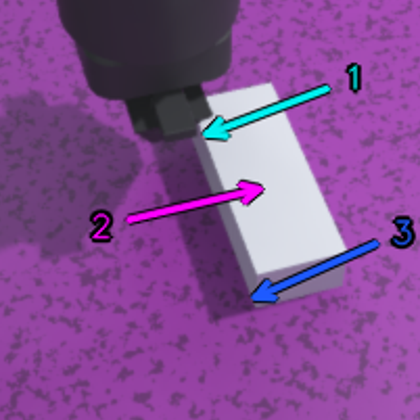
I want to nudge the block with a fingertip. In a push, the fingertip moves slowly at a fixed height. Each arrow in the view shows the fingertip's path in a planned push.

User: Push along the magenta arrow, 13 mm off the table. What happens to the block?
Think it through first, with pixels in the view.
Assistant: The push goes from (129, 219) to (259, 189).
In the view, it goes mostly right.
The center of mass is at (263, 189).
The push's line passes through the center of mass.
Pushing right, through the center of mass, slides it with almost no turn.
Answer: It slides along with almost no turn.
